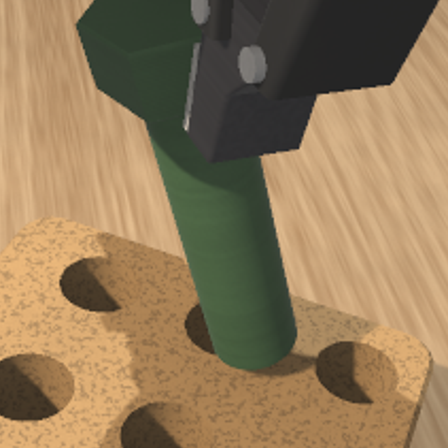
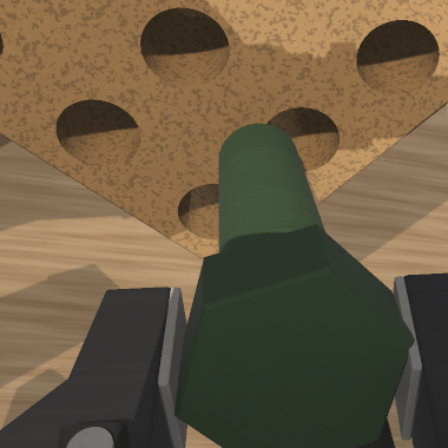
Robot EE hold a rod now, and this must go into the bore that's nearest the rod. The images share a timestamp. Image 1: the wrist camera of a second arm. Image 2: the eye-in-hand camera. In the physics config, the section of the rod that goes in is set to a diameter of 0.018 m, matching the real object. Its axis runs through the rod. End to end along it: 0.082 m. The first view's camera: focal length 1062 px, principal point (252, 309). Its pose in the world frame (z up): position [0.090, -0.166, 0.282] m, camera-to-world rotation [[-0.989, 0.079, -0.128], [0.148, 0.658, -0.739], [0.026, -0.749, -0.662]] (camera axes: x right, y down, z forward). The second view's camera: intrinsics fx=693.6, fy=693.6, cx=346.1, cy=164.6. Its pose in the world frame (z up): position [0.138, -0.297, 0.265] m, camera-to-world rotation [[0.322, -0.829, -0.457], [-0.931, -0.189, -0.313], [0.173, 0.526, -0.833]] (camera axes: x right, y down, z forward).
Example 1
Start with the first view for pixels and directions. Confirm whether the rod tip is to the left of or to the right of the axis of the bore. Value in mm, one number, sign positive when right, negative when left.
7
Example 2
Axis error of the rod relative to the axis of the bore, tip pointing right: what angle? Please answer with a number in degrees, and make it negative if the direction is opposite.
17
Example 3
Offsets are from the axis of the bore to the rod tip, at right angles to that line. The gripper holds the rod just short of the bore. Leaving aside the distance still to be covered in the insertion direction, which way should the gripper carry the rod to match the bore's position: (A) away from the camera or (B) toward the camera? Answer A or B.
A
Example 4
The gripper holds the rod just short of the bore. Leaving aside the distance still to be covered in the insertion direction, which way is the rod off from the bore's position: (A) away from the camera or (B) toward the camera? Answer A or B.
B
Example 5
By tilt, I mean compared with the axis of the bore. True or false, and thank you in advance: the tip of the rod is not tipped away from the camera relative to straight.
False
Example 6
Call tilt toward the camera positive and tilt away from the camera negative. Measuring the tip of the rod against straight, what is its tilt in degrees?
-6°
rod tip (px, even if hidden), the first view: (256, 342)
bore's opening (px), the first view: (226, 326)
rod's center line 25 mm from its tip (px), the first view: (234, 259)
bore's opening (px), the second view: (300, 140)
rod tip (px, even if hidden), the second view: (258, 158)
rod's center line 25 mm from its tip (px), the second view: (265, 199)
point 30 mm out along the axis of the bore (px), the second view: (306, 226)
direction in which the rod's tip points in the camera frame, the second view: [-0.17, -0.33, 0.93]
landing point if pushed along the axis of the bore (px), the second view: (258, 148)
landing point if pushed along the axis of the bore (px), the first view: (254, 355)
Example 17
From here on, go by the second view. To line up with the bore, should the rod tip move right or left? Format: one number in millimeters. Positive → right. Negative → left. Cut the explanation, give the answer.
10
